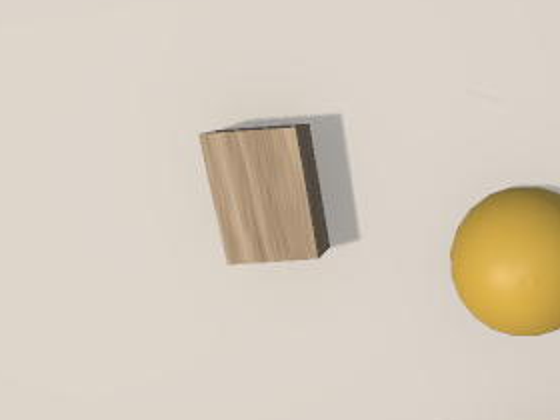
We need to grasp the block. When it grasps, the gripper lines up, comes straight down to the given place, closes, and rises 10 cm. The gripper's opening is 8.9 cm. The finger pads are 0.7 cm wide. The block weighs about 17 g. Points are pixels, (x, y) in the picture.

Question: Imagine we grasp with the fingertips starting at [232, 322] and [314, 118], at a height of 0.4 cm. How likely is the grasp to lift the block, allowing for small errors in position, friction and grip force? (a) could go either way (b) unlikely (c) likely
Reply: a
